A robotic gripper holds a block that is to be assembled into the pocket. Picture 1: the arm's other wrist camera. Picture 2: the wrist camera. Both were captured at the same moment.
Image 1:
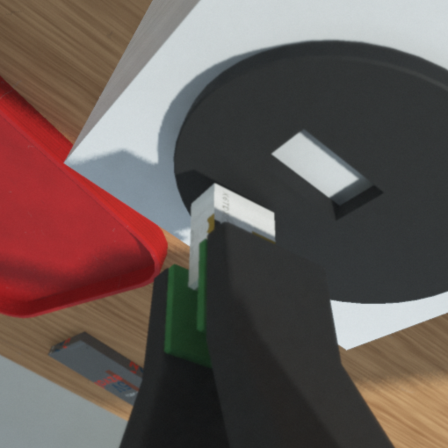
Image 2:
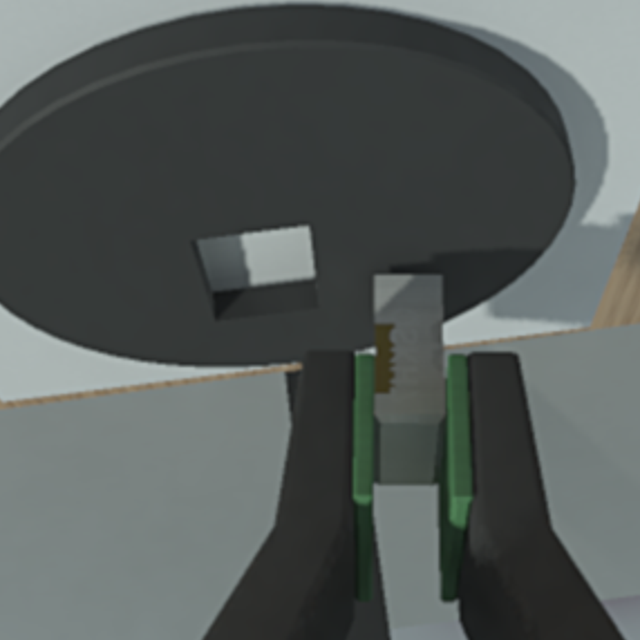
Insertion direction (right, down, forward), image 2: [-0.13, -0.94, 0.33]
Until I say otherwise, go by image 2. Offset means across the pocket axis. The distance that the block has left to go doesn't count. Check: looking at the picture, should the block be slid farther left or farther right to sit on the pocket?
Farther left
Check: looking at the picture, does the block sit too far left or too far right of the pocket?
Too far right
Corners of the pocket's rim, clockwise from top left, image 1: (258, 163), (303, 129), (384, 192), (336, 220)
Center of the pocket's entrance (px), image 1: (320, 178)
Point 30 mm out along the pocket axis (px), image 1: (285, 311)
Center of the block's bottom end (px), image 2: (406, 310)
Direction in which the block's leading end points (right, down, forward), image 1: [0.01, -0.85, 0.53]
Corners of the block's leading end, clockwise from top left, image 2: (381, 274), (434, 274), (429, 343), (380, 343)
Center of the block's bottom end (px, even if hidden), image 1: (232, 205)
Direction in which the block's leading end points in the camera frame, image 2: [0.01, -0.85, 0.53]
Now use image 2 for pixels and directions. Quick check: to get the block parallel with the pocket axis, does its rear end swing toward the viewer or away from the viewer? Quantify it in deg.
13° away
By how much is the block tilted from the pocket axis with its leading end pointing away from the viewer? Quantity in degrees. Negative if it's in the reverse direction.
+13
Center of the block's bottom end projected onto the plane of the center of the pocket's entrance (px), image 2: (403, 288)
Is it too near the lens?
No
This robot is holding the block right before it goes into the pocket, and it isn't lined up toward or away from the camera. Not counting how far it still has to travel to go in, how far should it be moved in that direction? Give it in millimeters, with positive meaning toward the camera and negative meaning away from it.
+7.8 mm
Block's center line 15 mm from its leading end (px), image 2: (407, 414)
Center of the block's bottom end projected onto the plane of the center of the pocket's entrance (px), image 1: (236, 194)
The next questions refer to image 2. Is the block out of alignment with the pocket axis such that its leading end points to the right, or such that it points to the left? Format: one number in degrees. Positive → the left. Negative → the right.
-7
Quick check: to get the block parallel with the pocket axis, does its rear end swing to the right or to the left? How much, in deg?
7° right
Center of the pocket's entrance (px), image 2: (259, 277)
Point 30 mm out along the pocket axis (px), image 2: (287, 529)
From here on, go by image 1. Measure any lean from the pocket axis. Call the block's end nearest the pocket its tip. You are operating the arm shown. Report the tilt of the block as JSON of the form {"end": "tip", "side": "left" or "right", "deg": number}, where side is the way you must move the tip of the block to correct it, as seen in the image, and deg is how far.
{"end": "tip", "side": "right", "deg": 15}
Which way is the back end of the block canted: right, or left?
It's canted right.
